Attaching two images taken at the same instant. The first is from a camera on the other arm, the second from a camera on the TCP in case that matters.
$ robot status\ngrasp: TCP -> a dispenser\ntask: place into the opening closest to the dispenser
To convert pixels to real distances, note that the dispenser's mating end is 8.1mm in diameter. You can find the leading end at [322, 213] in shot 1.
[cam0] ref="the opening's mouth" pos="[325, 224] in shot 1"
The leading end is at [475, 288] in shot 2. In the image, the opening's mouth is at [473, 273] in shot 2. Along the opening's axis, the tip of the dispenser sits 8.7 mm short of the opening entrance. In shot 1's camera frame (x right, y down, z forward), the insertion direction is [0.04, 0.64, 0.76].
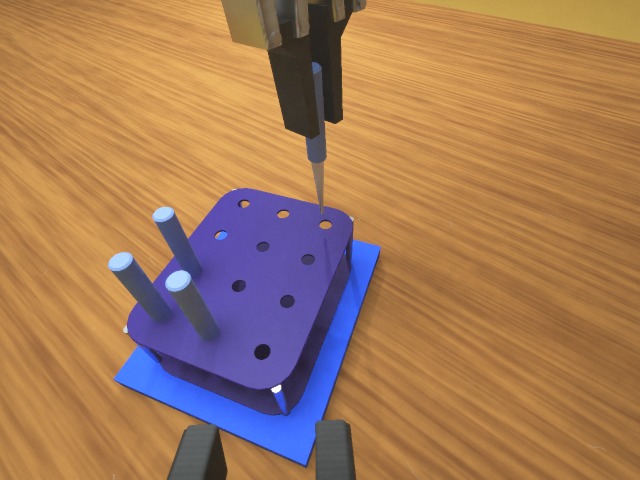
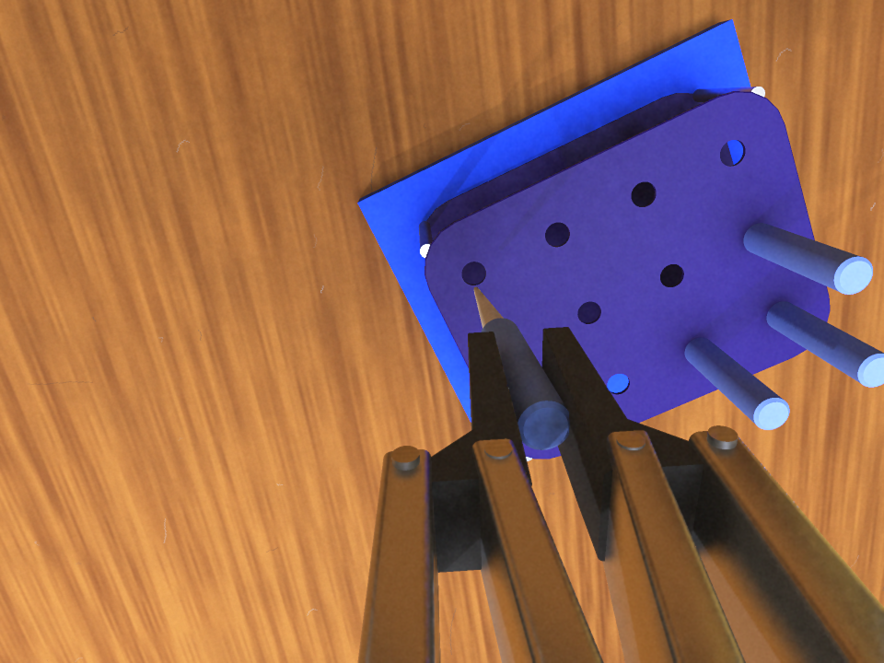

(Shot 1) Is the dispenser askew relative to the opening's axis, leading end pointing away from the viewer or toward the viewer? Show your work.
Leading end at [322, 213]
50 mm back along its center line: [317, 154]
If it were straight, that would be at [319, 152]
The difference has a component of 1.8 px toward the viewer
At about 1.06 px/mm, that's 1.8 / 1.06 = 1.7 mm
Its rear end leans asin(1.7 / 50) = 2° that way, so its leading end points away from the viewer
So: away
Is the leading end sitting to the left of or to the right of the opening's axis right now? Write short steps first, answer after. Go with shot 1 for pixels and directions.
Leading end at [322, 213], opening at [325, 224]
Gap along the axis ≈ 8.7 mm
Pushed straight in, it lands at [322, 221]
Its miss has a component of 2.9 px to the left
Scale that way ≈ 1.43 px/mm
Offset = 2.9 / 1.43 = 2.0 mm
So: left
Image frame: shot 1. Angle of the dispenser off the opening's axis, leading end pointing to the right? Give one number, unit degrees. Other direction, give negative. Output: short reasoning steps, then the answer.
Leading end at [322, 213]
50 mm back along its center line: [317, 154]
If it were straight, that would be at [319, 152]
The difference has a component of 2.1 px to the left
At about 1.74 px/mm, that's 2.1 / 1.74 = 1.2 mm
Its rear end leans asin(1.2 / 50) = 1° that way, so its leading end points to the right
So: 1
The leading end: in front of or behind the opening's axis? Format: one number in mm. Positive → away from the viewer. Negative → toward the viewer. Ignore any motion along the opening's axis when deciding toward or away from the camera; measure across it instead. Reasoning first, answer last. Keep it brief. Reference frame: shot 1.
Shot 1: leading end at [322, 213], opening at [325, 224]
Shot 2: leading end at [475, 288], opening at [473, 273]
Let g be the gap along the axis, d the offset away from shot 1's camera, and s the offset to the right in shot 1
s ≈ -2.0 mm
In shot 1 it looks 7.6 mm out along the axis: 0.68 g + 0.74 d = 7.6
In shot 2 it looks -1.2 mm across the axis (right is positive): -0.89 d - 0.46 s = -1.2
Solving: g = 8.6 mm, d = 2.4 mm
So: 2.4
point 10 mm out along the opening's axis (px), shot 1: [325, 214]
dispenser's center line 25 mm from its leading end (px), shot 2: [486, 310]
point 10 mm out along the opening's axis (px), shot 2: [476, 281]
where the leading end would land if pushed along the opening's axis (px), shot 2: [473, 282]
